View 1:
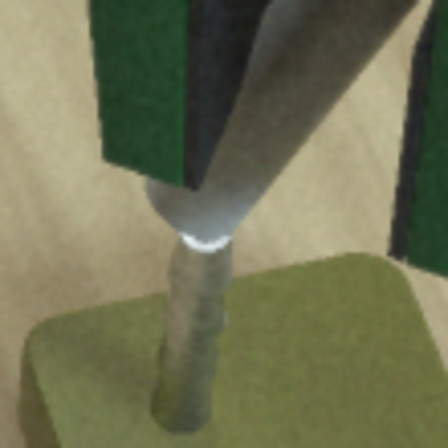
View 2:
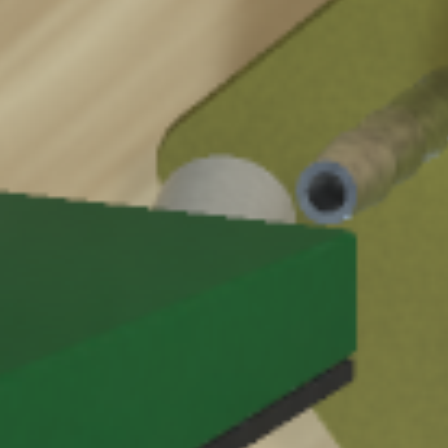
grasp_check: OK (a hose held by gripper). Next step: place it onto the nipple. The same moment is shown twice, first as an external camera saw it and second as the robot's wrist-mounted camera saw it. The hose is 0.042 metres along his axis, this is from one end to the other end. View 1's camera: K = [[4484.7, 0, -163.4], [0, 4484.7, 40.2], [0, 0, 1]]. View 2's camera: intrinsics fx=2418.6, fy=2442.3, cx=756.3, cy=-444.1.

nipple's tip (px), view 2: (326, 192)
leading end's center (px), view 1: (191, 197)
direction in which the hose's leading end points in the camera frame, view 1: [-0.38, 0.59, 0.71]
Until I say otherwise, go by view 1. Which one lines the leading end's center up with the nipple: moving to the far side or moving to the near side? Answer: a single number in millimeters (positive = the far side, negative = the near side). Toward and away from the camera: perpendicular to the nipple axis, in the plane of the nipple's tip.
2.8
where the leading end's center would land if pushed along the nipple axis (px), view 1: (183, 259)
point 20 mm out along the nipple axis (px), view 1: (229, 61)
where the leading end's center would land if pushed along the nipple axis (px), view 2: (276, 179)
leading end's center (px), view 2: (226, 214)
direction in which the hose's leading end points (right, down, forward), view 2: [0.00, -0.33, 0.94]
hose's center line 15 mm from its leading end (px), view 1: (287, 74)
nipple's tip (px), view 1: (205, 230)
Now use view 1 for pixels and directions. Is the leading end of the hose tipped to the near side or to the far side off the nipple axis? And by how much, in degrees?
5° to the near side
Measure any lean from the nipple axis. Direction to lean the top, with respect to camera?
Toward the camera.
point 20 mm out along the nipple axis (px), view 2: (188, 296)
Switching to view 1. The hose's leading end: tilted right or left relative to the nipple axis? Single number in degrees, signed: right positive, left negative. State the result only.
-21
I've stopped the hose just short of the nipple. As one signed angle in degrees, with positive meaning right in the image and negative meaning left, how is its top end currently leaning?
21°
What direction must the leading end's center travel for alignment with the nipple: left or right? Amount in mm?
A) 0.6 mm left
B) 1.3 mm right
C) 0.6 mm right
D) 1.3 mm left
B
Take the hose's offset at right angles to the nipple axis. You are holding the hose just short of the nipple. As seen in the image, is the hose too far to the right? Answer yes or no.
No
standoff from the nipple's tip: 7.6 mm
